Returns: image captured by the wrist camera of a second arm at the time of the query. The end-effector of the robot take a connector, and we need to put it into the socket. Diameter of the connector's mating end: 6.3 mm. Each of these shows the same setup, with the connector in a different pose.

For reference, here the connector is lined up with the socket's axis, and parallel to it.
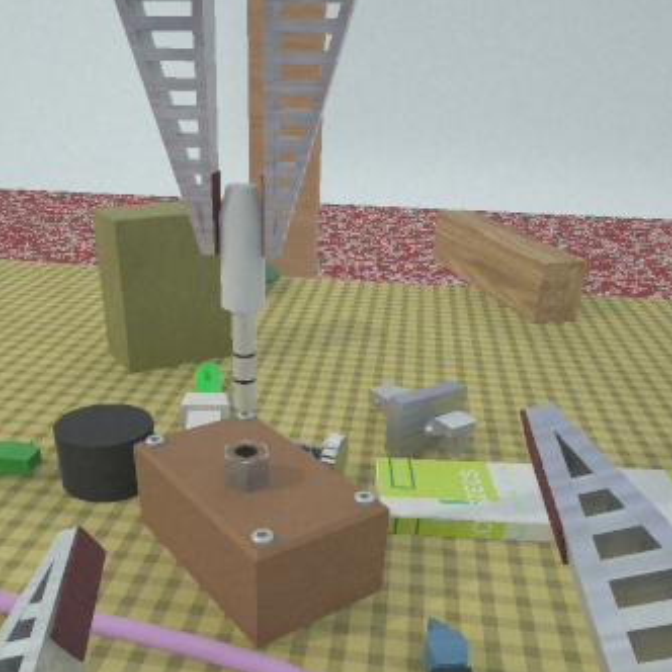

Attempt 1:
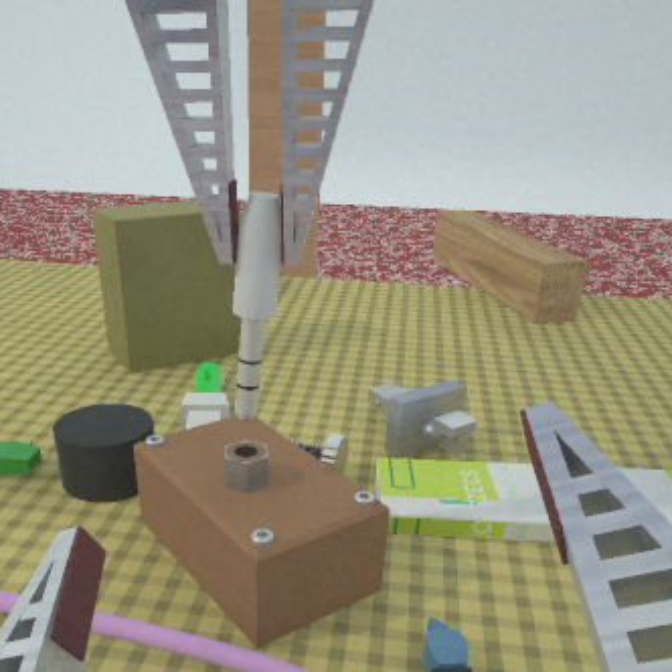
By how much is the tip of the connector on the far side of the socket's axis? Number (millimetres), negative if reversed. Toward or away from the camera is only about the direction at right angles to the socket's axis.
0.0
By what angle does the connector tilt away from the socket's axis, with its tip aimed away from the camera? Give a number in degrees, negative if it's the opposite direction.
1
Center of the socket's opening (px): [246, 451]
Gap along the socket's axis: 12.2 mm

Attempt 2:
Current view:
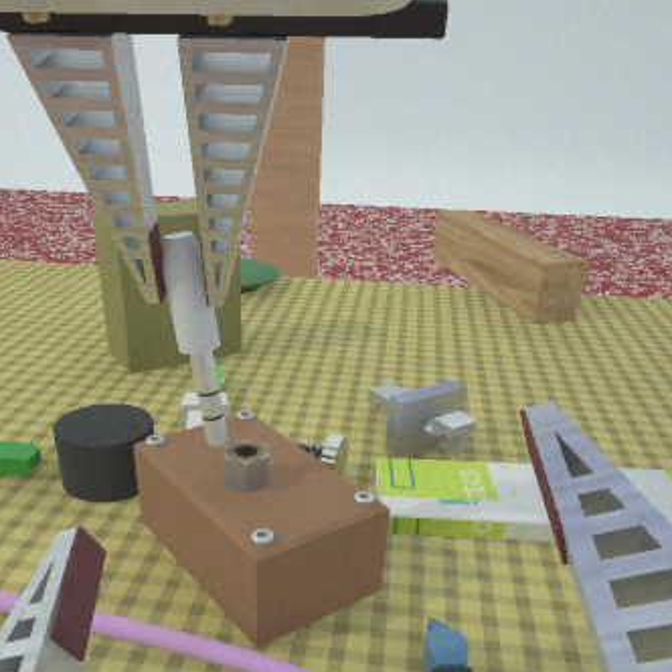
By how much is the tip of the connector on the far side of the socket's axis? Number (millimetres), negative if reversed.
1.1
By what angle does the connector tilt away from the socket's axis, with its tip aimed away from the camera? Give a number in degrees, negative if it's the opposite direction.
-1
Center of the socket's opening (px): [246, 451]
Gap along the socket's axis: 2.2 mm

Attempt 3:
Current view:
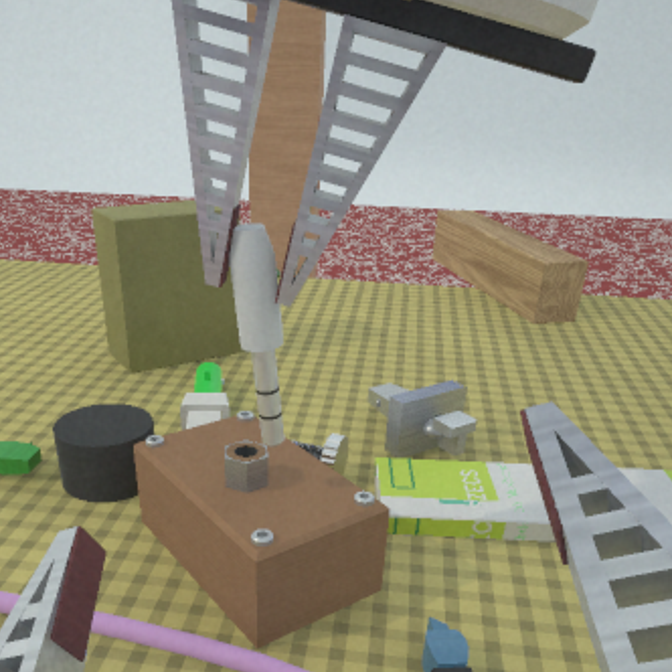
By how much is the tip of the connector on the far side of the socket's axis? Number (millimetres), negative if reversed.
-5.7
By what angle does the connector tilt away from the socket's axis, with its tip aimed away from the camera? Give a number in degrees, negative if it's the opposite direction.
1
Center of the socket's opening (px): [246, 451]
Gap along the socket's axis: 5.9 mm

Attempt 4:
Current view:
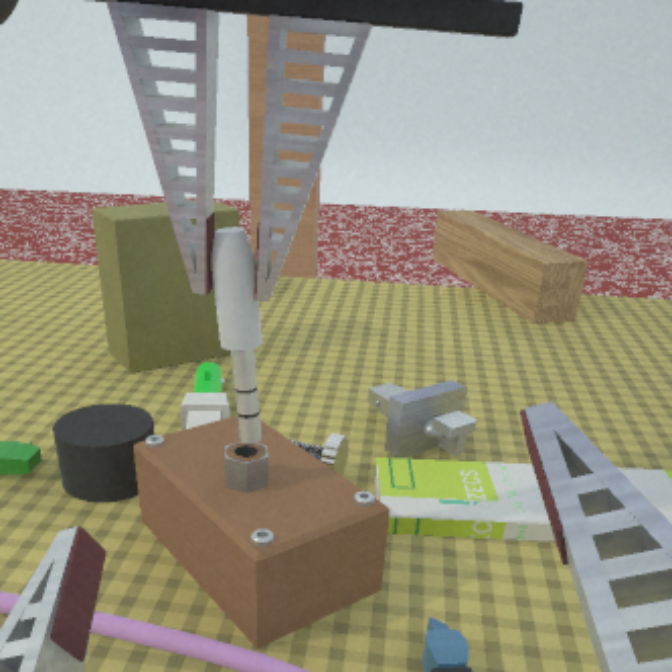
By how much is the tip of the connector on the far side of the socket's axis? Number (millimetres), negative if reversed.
-0.4
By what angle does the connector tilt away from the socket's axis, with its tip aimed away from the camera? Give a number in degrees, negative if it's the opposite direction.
-1
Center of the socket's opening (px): [246, 451]
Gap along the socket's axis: 3.4 mm

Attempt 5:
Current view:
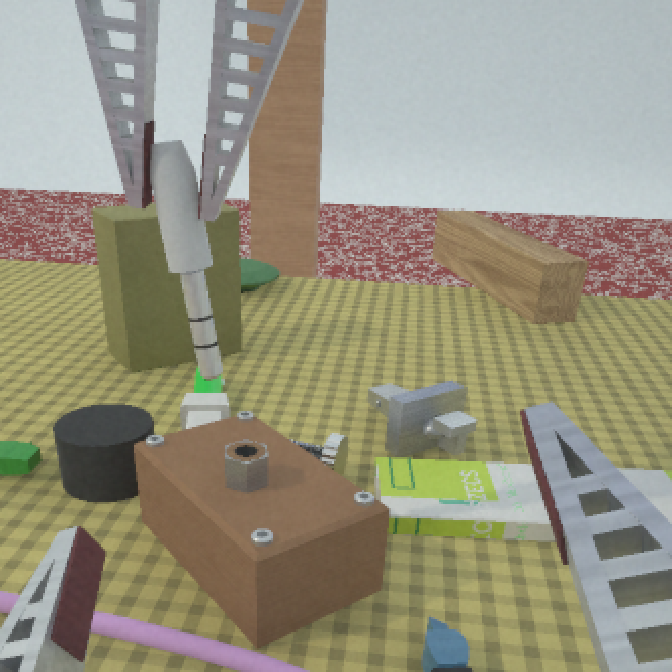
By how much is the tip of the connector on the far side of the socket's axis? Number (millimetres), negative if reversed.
1.0
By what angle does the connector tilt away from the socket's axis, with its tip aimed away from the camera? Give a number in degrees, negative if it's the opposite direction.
-3
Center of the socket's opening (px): [246, 451]
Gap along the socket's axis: 23.6 mm

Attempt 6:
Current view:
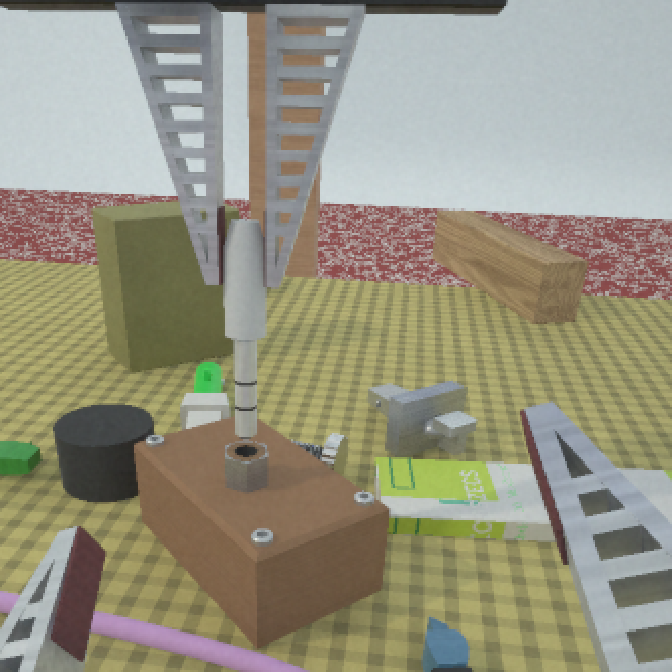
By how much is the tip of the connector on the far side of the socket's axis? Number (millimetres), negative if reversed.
0.1
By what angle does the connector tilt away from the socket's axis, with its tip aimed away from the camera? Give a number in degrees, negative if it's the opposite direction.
-5
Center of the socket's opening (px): [246, 451]
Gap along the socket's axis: 4.9 mm

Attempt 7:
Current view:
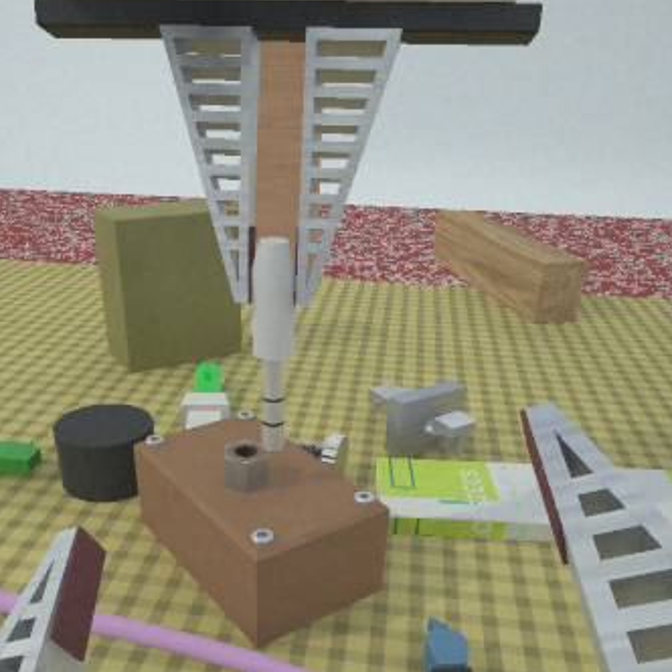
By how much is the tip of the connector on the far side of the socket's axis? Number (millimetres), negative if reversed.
-1.3
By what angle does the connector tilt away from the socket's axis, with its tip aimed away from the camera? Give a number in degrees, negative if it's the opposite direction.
0
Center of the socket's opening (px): [246, 451]
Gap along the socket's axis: 1.3 mm
